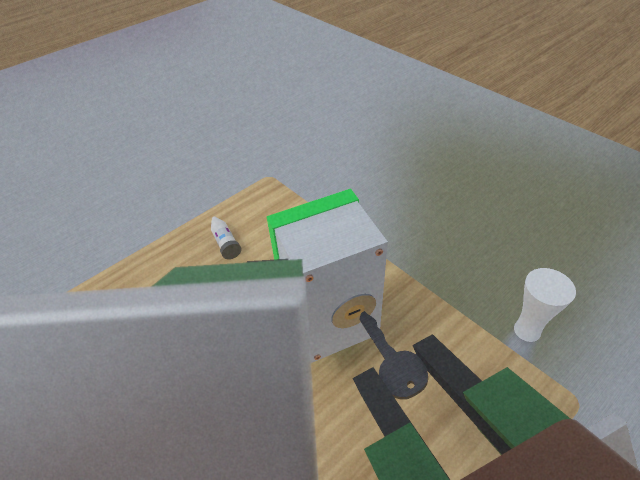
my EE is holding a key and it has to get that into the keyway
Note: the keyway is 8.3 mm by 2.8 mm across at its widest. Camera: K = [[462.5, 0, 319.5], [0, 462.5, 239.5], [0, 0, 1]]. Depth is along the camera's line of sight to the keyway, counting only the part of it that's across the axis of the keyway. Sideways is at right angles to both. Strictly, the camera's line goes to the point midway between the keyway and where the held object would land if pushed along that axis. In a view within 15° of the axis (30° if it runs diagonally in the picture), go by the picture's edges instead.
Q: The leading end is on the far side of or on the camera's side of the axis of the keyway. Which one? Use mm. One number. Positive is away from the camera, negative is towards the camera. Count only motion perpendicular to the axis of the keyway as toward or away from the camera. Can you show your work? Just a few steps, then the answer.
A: Leading end at (363, 313), keyway at (354, 312)
Gap along the axis ≈ 9.4 mm
Pushed straight in, it lands at (356, 301)
Its miss has a component of 8.5 px towards the camera
Scale that way ≈ 0.82 px/mm
Offset = 8.5 / 0.82 = 10.4 mm
=> -10.4
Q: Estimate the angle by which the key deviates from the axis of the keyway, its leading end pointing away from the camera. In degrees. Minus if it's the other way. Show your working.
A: If it were straight, the key would be seen about 61° from end-on
It's seen about 60° from end-on
Its rear end leans 61 - 60 = 1° towards the camera, so its leading end points away from the camera
=> 1
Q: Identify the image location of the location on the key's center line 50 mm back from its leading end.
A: (408, 381)
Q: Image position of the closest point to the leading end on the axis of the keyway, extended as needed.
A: (361, 323)
